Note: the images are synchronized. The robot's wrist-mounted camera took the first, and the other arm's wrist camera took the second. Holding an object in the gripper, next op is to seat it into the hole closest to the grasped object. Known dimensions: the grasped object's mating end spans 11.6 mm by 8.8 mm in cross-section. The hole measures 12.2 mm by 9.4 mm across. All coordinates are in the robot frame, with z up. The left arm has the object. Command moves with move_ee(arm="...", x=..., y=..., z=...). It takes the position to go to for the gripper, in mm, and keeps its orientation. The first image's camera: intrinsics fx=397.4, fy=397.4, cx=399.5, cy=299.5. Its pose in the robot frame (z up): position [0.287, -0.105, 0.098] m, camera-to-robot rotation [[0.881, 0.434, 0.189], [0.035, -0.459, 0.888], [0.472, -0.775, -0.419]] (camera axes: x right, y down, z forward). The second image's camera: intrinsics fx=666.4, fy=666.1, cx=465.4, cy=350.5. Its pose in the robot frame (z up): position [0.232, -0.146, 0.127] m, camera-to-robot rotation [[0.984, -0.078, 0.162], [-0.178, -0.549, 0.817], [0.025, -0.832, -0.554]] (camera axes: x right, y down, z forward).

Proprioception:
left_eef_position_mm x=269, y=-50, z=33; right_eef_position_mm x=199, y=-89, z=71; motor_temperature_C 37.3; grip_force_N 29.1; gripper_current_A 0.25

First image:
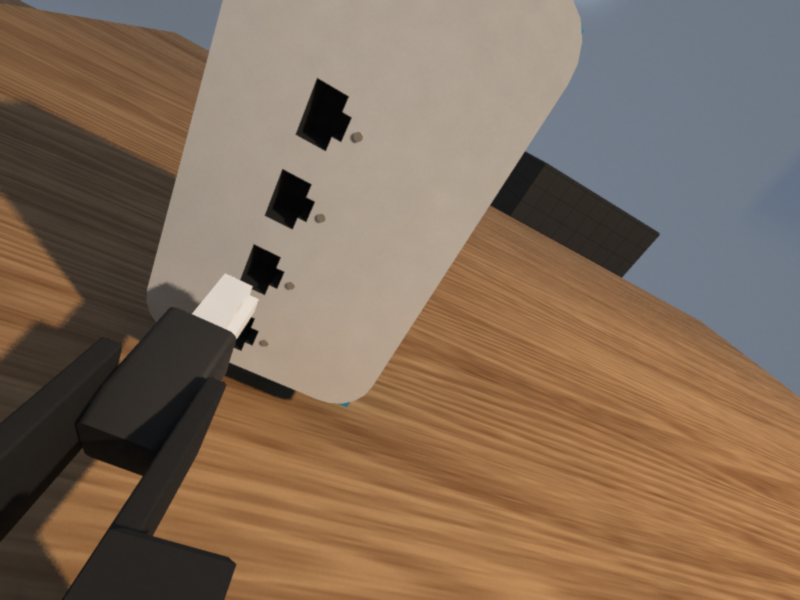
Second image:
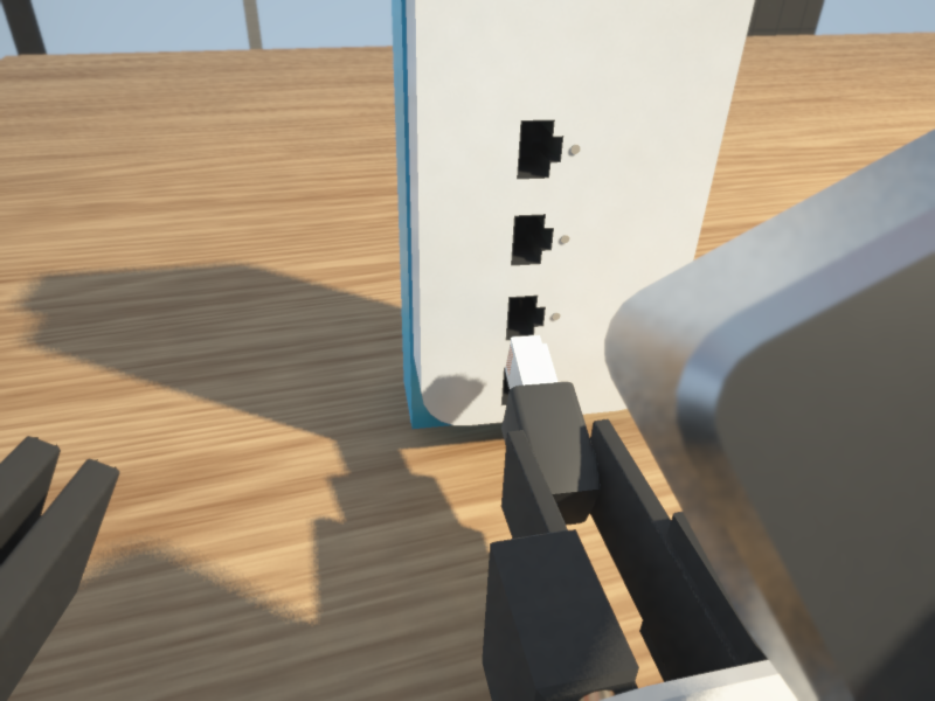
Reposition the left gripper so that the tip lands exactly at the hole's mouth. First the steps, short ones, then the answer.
Now at x=269, y=-50, z=33
Move by x=2, y=8, z=4
x: 269 + 2 = 271
y: -50 + 8 = -42
z: 33 + 4 = 37
Final answer: move_ee(arm="left", x=271, y=-42, z=37)
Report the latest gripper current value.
0.25 A
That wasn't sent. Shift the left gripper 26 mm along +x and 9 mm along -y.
move_ee(arm="left", x=295, y=-59, z=33)
